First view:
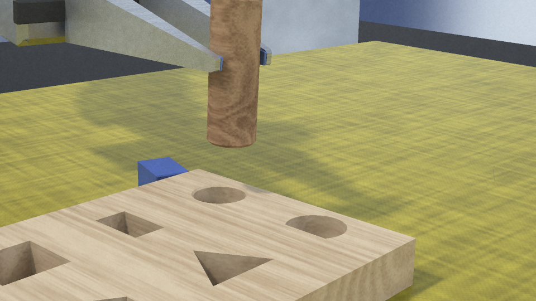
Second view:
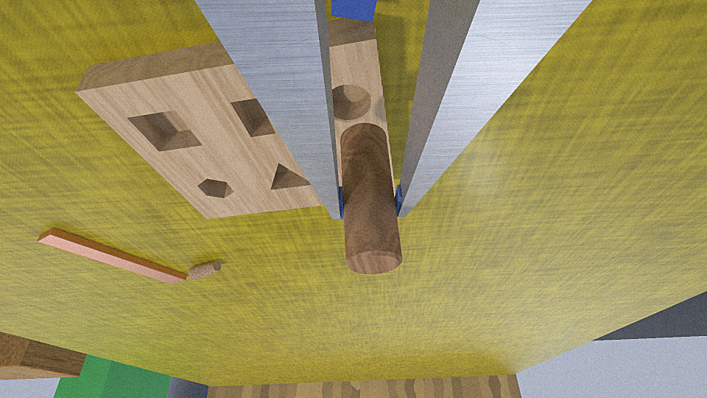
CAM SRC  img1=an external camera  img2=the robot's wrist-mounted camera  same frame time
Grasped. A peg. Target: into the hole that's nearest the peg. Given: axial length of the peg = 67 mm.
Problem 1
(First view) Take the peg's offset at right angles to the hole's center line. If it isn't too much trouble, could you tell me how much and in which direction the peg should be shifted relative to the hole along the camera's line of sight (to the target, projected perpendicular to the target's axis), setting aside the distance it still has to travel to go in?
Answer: 4 mm toward the camera

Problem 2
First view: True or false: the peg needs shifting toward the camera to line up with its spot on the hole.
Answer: True

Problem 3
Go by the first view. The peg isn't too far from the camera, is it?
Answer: Yes, it is.

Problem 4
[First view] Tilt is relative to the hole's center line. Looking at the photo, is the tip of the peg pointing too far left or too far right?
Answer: It's pointing too far left.

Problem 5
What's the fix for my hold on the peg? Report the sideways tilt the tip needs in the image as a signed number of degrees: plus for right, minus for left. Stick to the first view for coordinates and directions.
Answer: 1.9°

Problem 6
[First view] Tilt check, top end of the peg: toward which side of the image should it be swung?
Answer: Left

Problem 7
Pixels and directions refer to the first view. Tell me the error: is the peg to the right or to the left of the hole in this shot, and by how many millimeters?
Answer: To the right, 5 millimeters

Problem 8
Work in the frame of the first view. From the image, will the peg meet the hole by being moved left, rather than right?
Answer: Yes

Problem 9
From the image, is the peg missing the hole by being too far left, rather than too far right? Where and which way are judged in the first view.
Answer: No
